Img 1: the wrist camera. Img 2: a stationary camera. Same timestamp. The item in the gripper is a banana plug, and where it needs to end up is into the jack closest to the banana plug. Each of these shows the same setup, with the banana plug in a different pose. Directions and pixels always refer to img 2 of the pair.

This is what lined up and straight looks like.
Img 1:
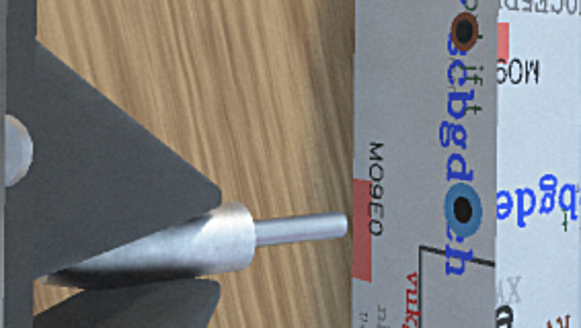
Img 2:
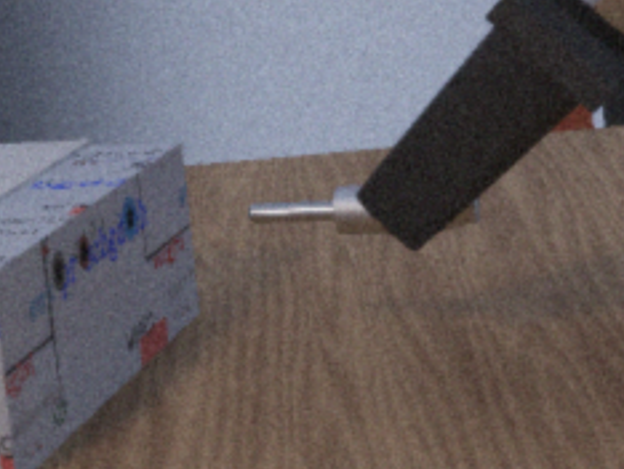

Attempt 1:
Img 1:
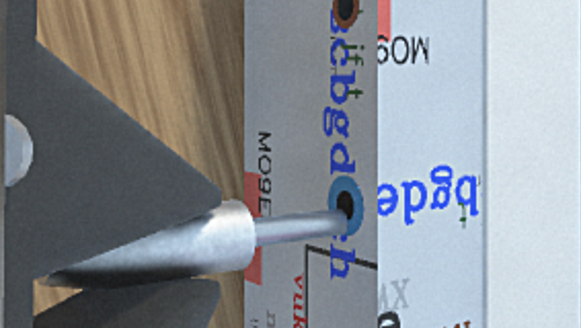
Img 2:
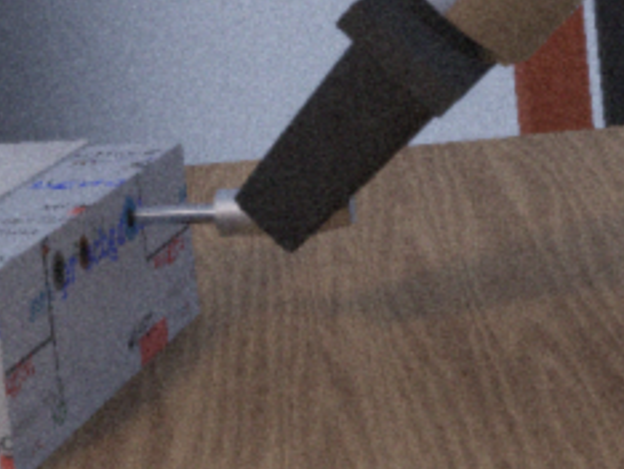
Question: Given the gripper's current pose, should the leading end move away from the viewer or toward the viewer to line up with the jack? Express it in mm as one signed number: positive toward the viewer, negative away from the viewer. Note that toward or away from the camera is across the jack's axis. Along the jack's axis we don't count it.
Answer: 2.4
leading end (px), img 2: [135, 216]
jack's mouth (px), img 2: [129, 218]
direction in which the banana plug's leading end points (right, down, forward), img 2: [-0.92, 0.07, 0.38]

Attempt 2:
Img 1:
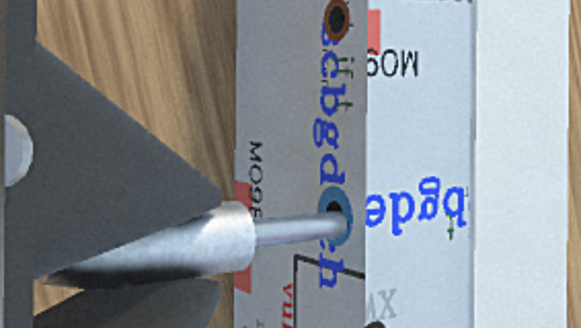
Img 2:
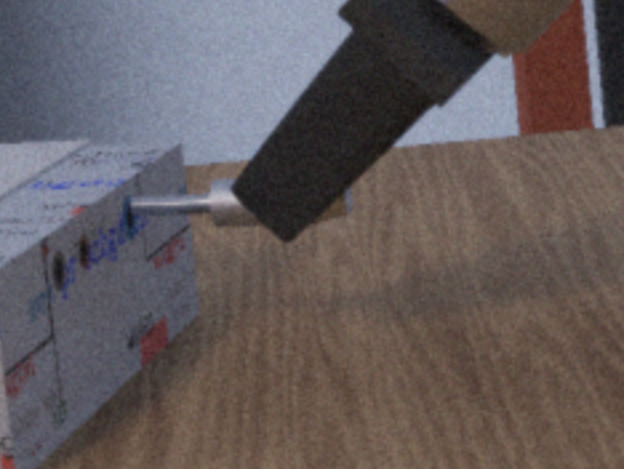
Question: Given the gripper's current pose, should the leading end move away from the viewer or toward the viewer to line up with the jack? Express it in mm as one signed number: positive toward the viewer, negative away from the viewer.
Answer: 0.4
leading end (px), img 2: [130, 206]
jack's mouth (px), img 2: [129, 218]
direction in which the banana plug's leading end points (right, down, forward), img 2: [-0.92, 0.07, 0.38]

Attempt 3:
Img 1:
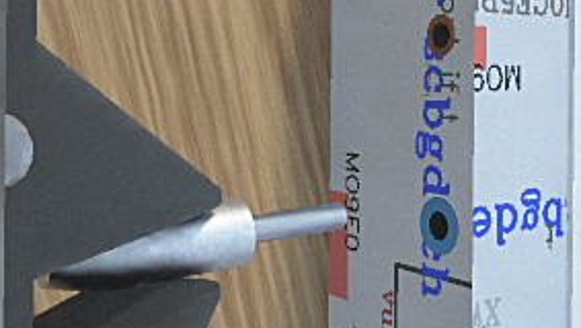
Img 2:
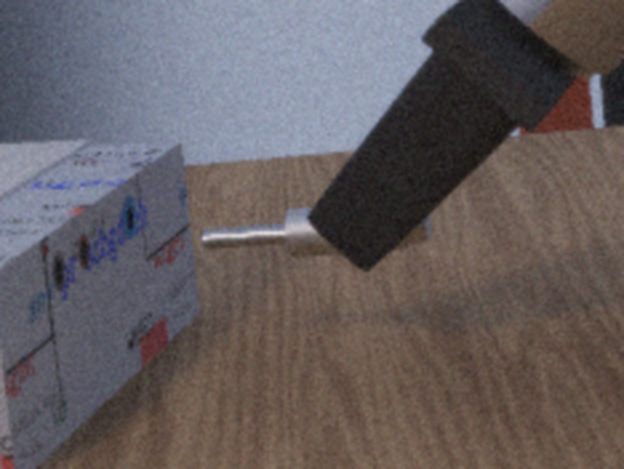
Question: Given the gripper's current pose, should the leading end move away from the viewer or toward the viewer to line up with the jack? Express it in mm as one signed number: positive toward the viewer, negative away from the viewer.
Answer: -1.5
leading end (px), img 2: [202, 239]
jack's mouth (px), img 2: [129, 218]
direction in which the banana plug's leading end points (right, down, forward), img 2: [-0.94, 0.10, 0.34]

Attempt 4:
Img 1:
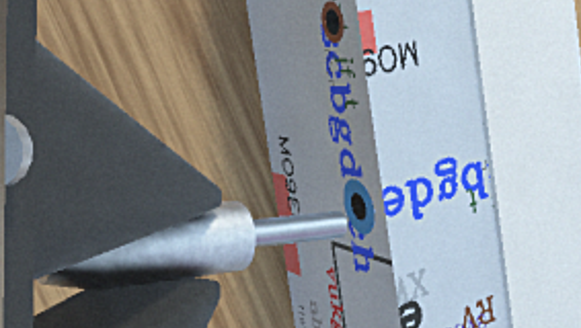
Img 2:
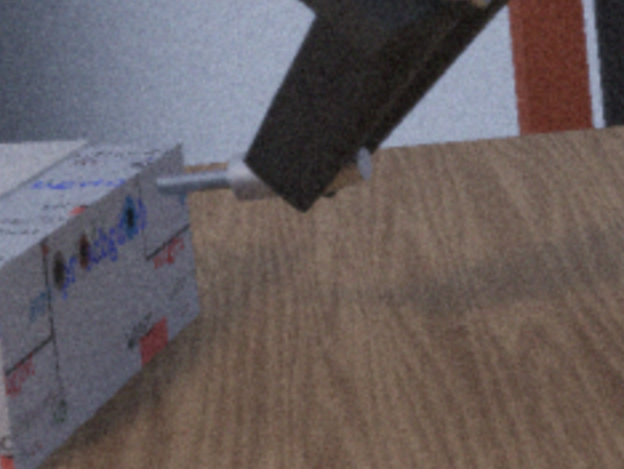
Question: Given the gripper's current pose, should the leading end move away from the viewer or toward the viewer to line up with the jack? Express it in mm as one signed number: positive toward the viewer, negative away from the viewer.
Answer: -1.3
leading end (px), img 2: [159, 186]
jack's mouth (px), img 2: [129, 218]
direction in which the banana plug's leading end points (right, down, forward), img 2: [-0.83, 0.14, 0.54]

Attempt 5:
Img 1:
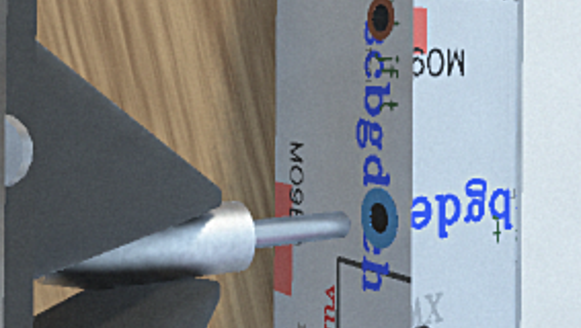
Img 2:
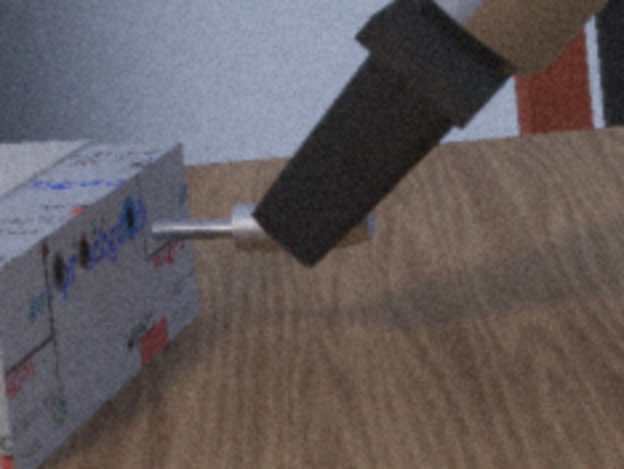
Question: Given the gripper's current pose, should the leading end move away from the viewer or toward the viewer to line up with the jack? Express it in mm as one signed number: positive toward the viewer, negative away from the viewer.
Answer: 1.6
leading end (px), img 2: [152, 231]
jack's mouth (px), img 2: [129, 218]
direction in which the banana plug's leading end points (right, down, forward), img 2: [-0.92, 0.07, 0.38]
